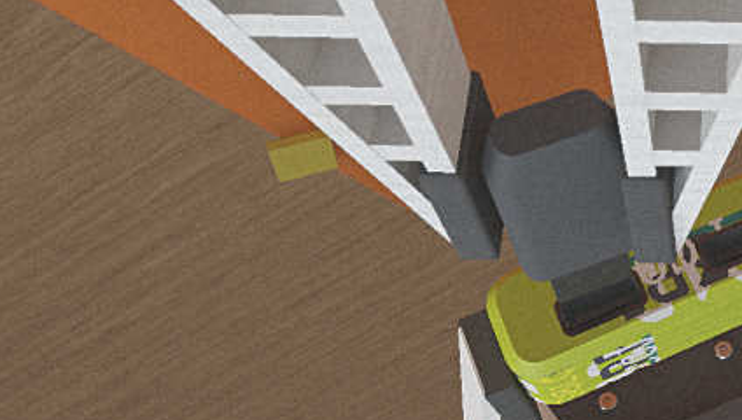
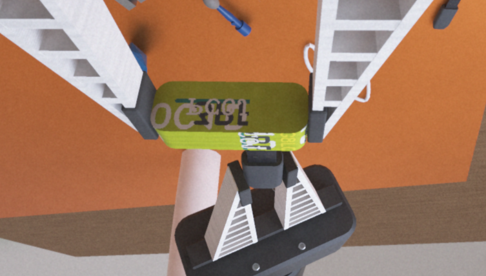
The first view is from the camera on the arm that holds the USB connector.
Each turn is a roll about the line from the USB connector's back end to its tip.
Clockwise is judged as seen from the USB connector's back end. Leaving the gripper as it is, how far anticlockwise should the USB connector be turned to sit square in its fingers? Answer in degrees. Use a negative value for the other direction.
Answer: -24
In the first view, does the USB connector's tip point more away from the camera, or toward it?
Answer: Away
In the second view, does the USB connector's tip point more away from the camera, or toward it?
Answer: Toward
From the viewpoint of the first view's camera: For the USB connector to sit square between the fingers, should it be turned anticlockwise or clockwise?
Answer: Clockwise
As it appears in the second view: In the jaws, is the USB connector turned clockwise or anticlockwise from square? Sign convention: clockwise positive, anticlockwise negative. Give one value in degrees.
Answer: +24
